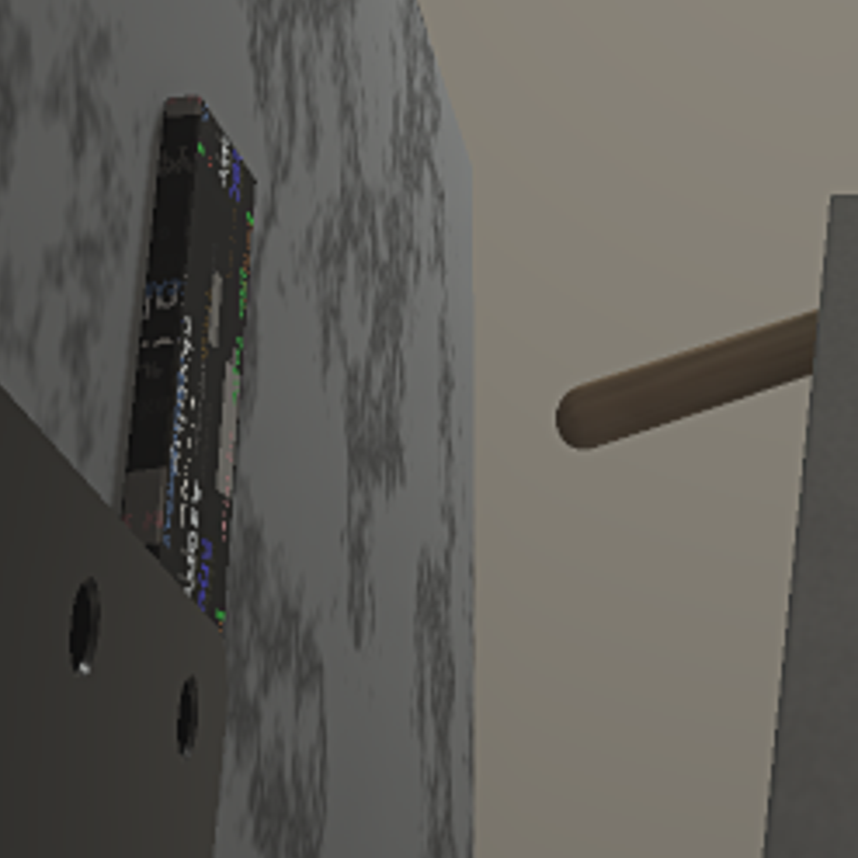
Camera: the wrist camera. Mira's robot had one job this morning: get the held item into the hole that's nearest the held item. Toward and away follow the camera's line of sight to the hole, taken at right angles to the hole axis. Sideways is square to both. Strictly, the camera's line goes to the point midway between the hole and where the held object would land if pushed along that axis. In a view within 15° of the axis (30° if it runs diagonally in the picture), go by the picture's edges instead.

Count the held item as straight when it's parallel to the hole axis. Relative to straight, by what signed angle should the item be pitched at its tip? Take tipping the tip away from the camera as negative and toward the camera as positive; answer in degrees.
-9.5°
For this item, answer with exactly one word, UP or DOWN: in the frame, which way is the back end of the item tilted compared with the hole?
UP
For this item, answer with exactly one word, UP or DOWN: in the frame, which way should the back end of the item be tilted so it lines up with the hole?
DOWN
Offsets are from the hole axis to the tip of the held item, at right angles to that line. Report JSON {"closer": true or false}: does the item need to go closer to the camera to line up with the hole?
{"closer": false}
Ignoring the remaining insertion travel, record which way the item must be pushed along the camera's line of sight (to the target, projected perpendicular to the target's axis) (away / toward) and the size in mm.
Away, 4.2 mm
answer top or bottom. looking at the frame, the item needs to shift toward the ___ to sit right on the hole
bottom
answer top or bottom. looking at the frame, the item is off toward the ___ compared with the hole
top
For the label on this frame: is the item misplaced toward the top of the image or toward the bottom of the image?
Top
